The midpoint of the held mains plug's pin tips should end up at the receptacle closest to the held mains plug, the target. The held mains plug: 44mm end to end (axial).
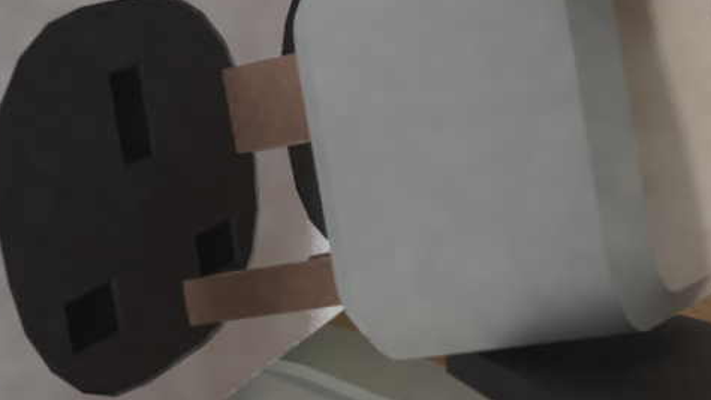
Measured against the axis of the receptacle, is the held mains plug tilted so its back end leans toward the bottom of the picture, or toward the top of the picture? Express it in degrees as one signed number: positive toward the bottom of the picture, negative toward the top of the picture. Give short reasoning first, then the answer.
Tip at [250, 188]
30 mm back along its center line: [535, 136]
If it were straight, that would be at [543, 193]
The difference has a component of 56.4 px toward the top of the picture
At about 11.28 px/mm, that's 56.4 / 11.28 = 5.0 mm
Its back end leans asin(5.0 / 30) = 10° that way, so its tip points toward the bottom of the picture
Final answer: -10
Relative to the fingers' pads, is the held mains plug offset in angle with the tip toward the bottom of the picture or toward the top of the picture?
down
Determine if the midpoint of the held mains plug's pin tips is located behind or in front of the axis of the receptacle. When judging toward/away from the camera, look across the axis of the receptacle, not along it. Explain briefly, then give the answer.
Tip at [250, 188], receptacle at [146, 190]
Gap along the axis ≈ 11.3 mm
Pushed straight in, it lands at [152, 187]
Its miss has a component of 5.9 px away from the viewer
Scale that way ≈ 5.95 px/mm
Offset = 5.9 / 5.95 = 1.0 mm
Final answer: behind
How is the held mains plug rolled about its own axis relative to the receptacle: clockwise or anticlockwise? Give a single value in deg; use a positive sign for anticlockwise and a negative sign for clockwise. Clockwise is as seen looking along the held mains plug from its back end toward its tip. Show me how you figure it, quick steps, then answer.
Across its tip, its midline runs from [229, 71] to [271, 304]
Matched to the receptacle, that would run from [216, 72] to [283, 299]
So it's rolled about 12° clockwise
Final answer: -12
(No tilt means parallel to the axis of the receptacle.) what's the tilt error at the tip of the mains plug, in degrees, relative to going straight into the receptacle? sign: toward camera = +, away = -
-2°
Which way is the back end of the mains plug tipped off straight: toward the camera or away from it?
The back end is tipped toward the camera.
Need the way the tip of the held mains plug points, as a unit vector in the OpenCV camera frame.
[-0.92, 0.12, 0.38]
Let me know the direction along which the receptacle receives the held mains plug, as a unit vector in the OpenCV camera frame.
[-0.94, -0.04, 0.34]
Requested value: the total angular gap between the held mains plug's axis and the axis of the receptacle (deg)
10°
